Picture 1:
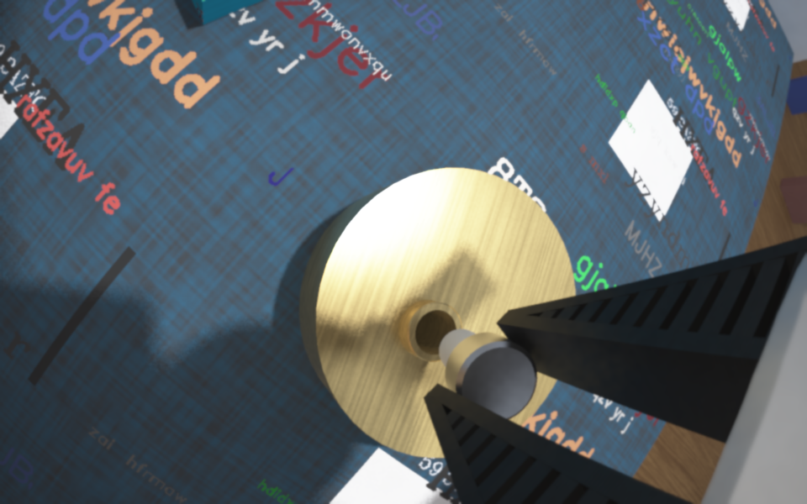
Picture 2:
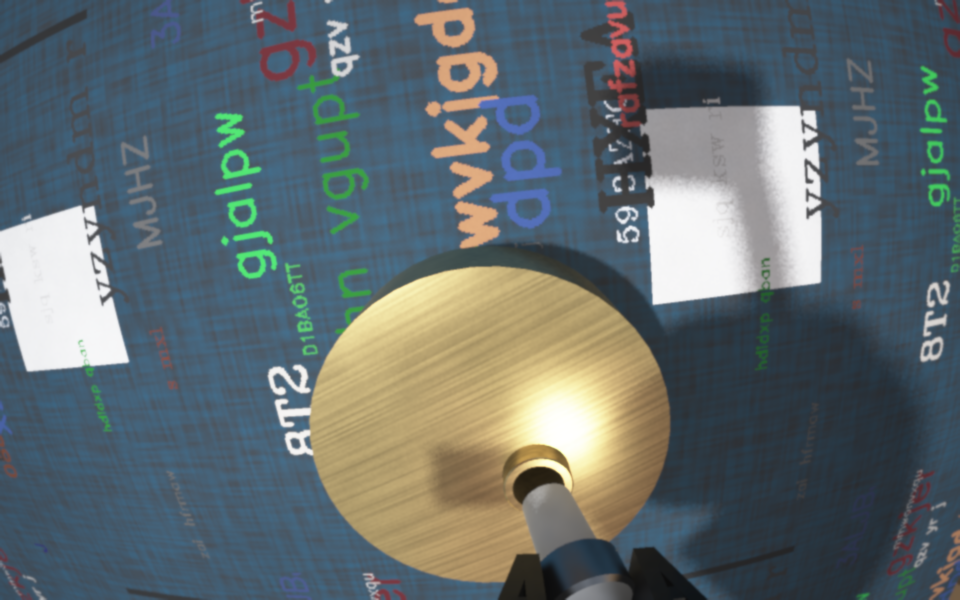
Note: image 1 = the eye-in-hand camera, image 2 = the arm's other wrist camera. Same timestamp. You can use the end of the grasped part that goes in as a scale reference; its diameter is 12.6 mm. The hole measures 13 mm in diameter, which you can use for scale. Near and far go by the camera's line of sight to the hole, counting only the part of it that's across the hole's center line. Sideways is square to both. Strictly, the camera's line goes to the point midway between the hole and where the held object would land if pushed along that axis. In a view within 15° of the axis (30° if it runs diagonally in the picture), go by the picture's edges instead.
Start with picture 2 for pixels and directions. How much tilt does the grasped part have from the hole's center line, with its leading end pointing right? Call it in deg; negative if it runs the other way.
-10
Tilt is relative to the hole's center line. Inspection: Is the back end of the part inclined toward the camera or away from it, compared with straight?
The back end is inclined 10° away from the camera.
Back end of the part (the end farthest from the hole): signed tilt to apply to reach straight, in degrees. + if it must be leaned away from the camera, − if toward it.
-10°
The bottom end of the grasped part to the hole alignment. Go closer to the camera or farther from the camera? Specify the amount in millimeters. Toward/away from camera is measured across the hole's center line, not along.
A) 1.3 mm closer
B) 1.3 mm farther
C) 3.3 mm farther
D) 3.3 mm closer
C
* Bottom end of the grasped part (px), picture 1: [460, 350]
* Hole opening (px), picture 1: [436, 332]
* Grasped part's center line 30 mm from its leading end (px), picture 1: [498, 383]
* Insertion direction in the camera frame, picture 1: [-0.37, 0.00, 0.93]
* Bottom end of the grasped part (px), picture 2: [547, 502]
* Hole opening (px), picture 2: [538, 487]
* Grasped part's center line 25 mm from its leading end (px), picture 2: [583, 586]
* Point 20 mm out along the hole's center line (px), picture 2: [547, 538]
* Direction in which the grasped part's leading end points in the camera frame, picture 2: [-0.19, -0.37, 0.91]
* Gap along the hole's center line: 11.2 mm
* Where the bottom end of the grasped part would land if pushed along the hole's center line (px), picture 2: [542, 476]
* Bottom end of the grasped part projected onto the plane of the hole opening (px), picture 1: [441, 342]
